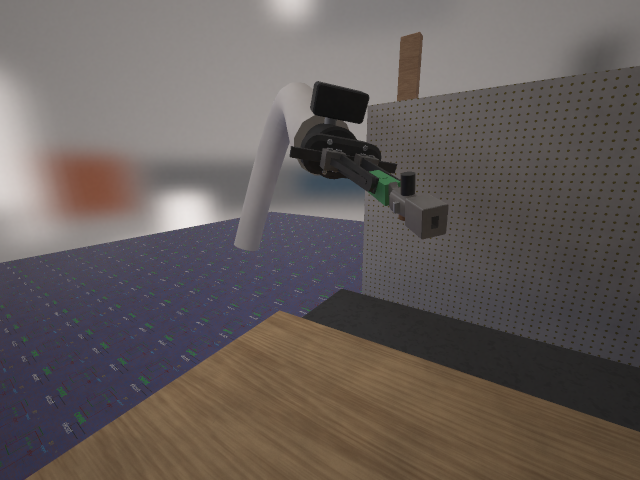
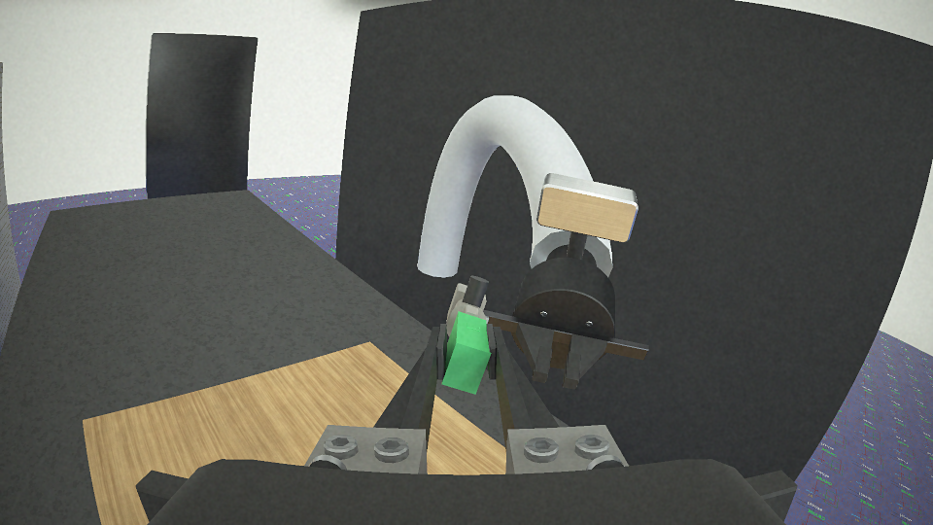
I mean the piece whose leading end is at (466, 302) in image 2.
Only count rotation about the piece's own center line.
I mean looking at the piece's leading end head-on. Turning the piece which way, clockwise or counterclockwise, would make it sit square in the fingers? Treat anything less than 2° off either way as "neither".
clockwise
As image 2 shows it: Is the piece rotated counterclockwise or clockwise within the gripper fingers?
clockwise
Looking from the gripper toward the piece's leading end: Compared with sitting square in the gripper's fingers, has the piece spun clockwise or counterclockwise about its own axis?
clockwise
